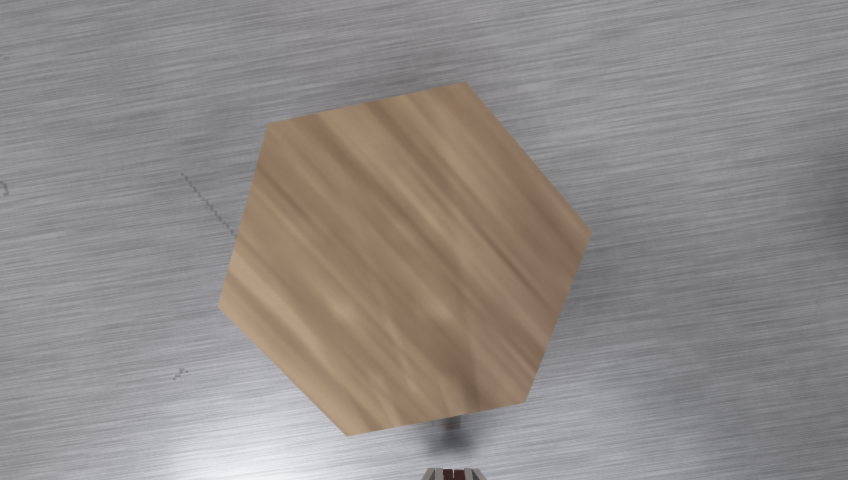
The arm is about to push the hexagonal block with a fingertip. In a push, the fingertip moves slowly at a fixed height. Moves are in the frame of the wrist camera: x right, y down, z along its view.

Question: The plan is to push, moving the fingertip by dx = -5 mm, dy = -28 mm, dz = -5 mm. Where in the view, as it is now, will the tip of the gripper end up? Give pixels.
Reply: [428, 355]

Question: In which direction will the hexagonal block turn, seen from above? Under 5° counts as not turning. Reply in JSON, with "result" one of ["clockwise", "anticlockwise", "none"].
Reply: {"result": "none"}

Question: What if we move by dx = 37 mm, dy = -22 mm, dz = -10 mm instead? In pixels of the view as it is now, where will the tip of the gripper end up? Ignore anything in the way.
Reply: [638, 390]
